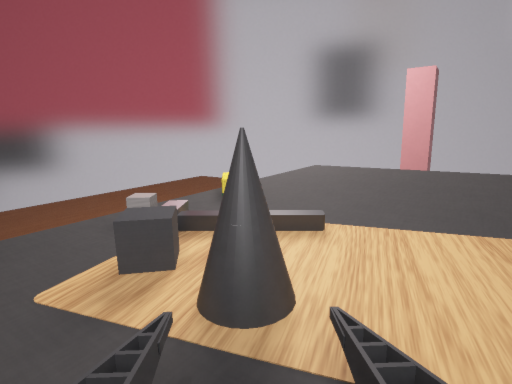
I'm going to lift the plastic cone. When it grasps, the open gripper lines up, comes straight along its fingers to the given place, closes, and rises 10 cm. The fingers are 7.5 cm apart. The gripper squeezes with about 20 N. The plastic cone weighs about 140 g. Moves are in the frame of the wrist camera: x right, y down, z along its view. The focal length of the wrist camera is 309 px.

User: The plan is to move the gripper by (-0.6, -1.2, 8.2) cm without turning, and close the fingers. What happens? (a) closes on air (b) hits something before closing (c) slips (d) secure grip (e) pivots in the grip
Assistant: d

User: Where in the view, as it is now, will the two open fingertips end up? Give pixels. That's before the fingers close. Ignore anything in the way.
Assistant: (194, 256) and (295, 253)

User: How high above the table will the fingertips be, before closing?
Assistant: 2.7 cm

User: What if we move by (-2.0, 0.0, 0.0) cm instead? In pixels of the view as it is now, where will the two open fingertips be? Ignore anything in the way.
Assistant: (130, 316) and (287, 311)

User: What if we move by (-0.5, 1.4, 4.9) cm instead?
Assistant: (185, 307) and (302, 303)

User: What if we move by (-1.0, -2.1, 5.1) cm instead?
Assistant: (179, 252) and (295, 249)

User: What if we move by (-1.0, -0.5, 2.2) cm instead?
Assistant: (165, 291) and (302, 287)
